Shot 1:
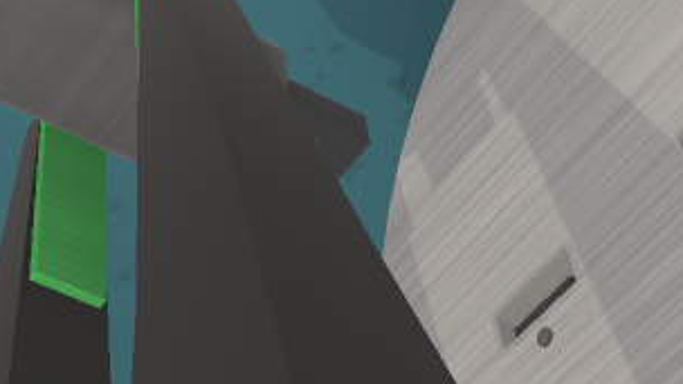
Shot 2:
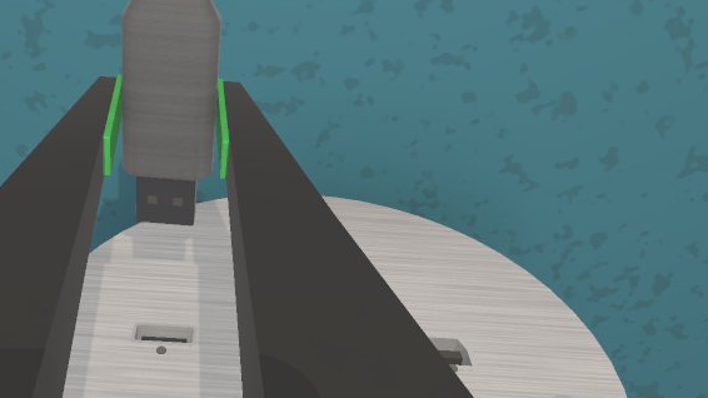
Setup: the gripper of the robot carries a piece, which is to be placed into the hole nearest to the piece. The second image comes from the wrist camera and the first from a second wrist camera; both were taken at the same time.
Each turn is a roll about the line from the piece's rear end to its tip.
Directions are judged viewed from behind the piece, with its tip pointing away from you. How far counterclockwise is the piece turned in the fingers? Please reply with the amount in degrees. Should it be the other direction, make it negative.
-6
